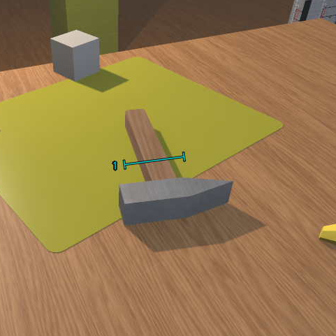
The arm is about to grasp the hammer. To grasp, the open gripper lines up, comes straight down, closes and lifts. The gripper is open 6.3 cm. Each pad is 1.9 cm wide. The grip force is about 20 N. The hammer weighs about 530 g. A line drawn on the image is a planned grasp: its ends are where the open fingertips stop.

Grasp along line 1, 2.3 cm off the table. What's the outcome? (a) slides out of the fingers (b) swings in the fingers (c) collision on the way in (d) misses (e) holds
d
